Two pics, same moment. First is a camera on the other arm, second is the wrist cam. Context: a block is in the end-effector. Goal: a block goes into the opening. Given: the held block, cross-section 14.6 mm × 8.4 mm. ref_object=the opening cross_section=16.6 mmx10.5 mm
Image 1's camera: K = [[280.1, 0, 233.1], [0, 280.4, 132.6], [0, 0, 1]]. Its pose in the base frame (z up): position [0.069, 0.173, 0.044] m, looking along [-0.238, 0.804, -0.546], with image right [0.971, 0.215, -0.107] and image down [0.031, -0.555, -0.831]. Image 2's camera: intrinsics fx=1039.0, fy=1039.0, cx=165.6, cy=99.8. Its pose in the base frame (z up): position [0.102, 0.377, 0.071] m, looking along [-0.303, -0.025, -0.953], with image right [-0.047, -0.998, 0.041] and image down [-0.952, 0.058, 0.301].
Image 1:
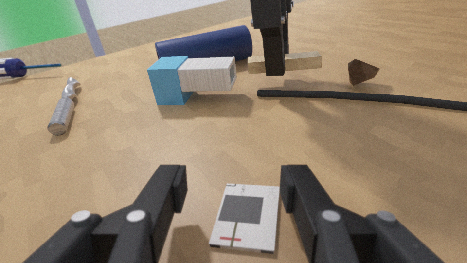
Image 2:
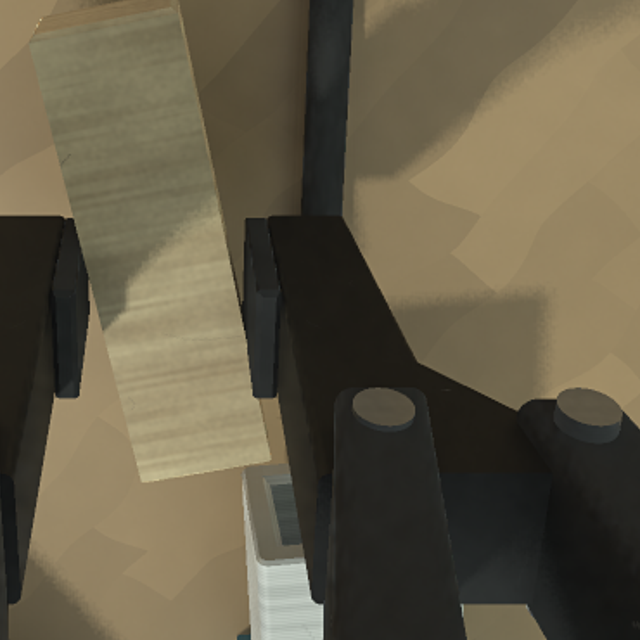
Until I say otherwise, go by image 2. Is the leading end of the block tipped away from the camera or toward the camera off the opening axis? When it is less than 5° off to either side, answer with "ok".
ok
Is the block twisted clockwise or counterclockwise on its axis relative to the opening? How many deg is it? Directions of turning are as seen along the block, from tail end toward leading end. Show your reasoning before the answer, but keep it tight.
Across its leading end, its midline runs from (148, 461) to (263, 441)
Matched to the opening, that would run from (148, 462) to (263, 439)
So it's rolled about 2° clockwise
So: clockwise, 2°
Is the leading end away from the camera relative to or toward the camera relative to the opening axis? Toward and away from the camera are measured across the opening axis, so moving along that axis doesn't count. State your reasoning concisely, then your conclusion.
Image 2: leading end at (205, 451), opening at (346, 502)
Image 1: leading end at (248, 65), opening at (233, 73)
Let g be the gap along the axis, d the offset away from image 2's camera, and s the offset to the right in image 2
s ≈ -15.9 mm
In image 2 it looks 4.9 mm out along the axis: 0.78 g + 0.63 d + 0.05 s = 4.9
In image 1 it looks -5.5 mm across the axis (down is positive): 0.97 d + 0.26 s = -5.5
Solving: g = 8.4 mm, d = -1.4 mm
So: toward
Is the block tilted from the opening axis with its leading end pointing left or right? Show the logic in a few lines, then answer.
Leading end at (205, 451)
50 mm back along its center line: (109, 36)
If it were straight, that would be at (175, 26)
The difference has a component of 65.9 px left
At about 9.98 px/mm, that's 65.9 / 9.98 = 6.6 mm
Its tail end leans asin(6.6 / 50) = 8° that way, so its leading end points right
So: right
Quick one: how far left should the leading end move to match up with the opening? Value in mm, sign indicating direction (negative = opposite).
-15.9
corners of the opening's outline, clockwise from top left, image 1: (234, 62), (235, 75), (231, 85), (229, 70)
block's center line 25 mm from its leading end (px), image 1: (281, 62)
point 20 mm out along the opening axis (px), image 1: (261, 72)
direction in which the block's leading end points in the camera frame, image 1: [-0.99, 0.06, 0.11]
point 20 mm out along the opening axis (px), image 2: (343, 352)
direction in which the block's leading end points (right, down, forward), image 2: [0.20, 0.93, 0.31]
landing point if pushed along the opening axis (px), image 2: (210, 512)
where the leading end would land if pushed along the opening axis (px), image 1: (237, 65)
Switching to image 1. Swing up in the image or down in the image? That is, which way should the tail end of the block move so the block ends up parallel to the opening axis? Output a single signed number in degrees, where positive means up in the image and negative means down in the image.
-3
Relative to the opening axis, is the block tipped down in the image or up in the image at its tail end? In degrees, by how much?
up, 3°
